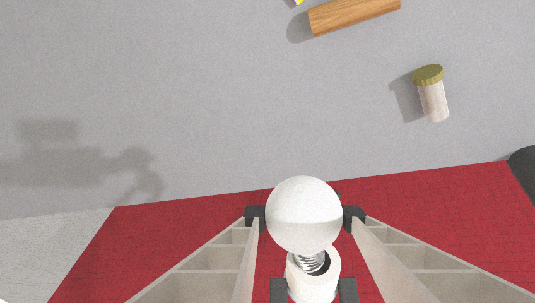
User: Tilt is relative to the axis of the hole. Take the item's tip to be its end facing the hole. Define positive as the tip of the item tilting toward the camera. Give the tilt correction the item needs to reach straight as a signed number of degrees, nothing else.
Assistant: 2
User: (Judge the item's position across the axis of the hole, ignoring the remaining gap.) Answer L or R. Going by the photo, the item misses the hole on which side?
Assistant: L
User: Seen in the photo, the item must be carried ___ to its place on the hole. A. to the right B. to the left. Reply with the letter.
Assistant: A
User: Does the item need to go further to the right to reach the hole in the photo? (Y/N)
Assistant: Y
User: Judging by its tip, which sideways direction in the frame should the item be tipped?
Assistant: Left
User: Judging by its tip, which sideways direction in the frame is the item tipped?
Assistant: Right
